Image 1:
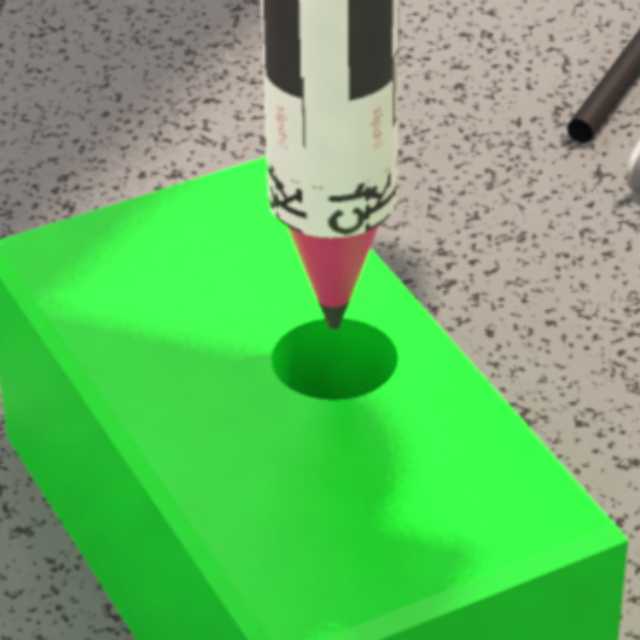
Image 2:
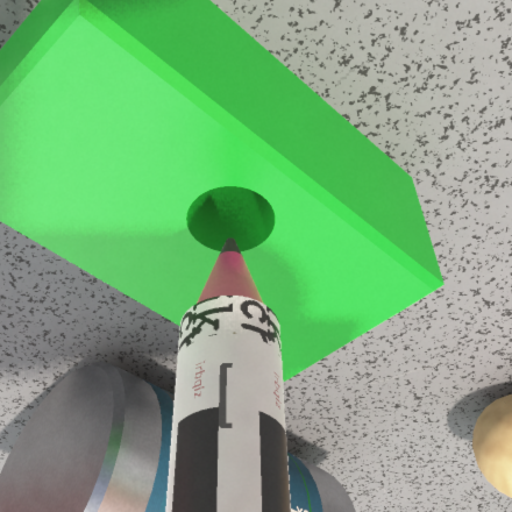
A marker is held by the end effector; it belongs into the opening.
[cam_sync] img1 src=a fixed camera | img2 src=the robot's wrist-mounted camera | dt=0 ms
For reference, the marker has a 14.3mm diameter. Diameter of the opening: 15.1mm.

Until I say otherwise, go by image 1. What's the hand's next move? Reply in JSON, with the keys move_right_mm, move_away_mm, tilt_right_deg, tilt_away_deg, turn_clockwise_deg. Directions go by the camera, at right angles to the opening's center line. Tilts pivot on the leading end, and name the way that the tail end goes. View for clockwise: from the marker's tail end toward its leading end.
{"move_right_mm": 0.0, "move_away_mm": 0.0, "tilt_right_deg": 0, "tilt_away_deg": 0, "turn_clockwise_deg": 0}
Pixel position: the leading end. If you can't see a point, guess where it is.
x=334, y=325
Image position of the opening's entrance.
x=334, y=358
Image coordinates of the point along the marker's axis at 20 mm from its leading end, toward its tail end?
x=332, y=186
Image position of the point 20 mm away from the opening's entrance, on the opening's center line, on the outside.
x=332, y=221
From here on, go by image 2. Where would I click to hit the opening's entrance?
x=230, y=220
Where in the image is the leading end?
x=230, y=240
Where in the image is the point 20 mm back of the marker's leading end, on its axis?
x=229, y=338
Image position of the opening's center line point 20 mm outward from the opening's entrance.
x=229, y=311
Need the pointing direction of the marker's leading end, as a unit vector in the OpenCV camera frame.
[-0.01, -0.64, 0.77]
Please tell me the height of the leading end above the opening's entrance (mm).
4.9
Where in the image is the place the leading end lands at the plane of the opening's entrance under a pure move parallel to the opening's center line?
x=230, y=220
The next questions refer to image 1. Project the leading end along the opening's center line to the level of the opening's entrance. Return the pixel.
x=334, y=358
